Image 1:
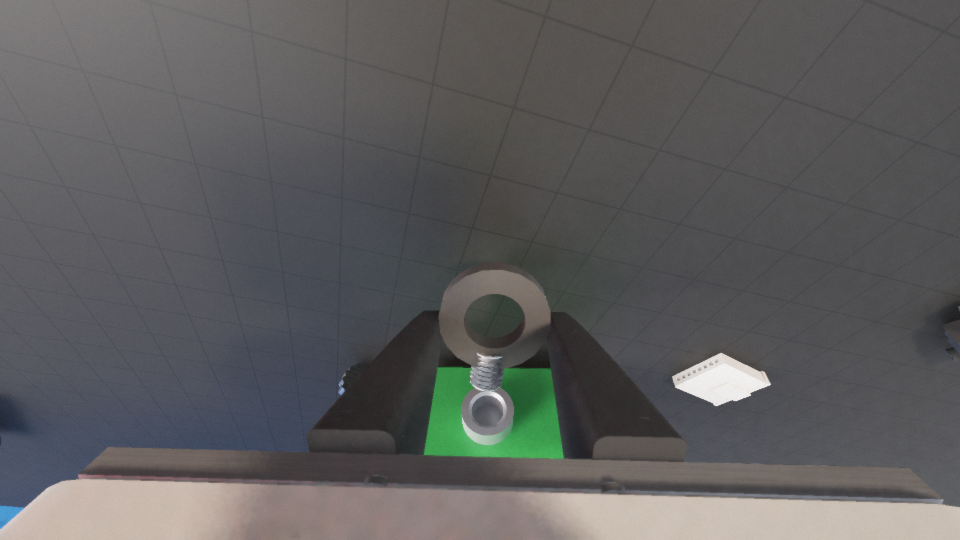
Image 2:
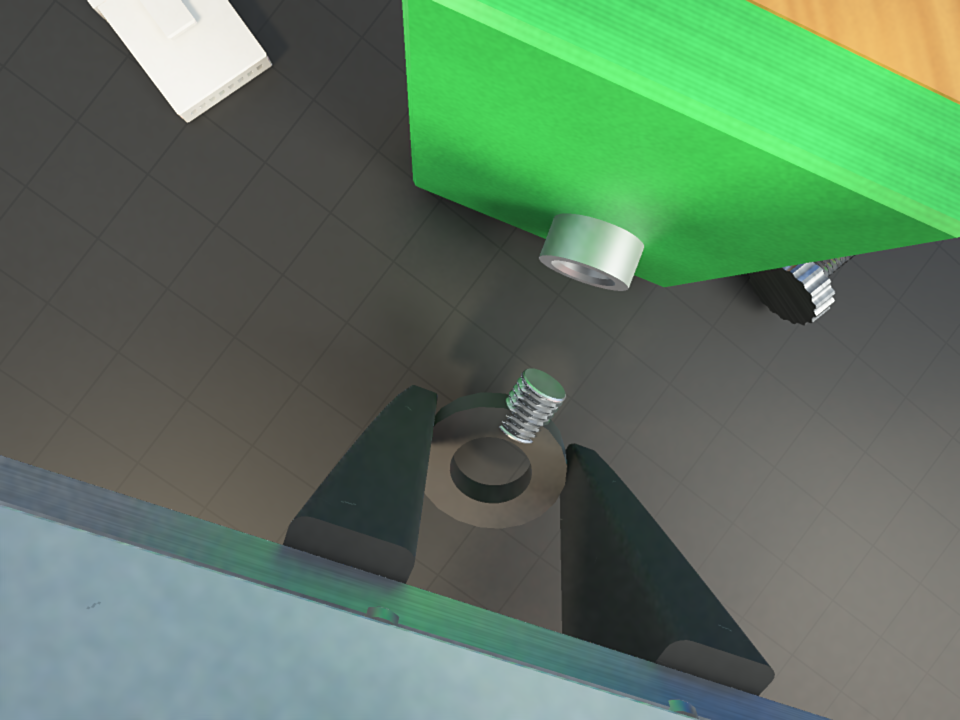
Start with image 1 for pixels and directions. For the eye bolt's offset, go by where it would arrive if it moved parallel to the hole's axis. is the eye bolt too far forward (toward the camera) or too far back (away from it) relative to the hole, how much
too far forward, 1.7 mm
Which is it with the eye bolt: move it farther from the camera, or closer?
Move it farther from the camera, 1.7 mm.
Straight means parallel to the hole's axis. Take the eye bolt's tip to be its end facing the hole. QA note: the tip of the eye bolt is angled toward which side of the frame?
Left
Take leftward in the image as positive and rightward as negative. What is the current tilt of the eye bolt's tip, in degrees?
7°
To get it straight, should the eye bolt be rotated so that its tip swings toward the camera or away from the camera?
Away from the camera
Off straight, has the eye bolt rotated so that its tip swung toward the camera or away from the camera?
Toward the camera
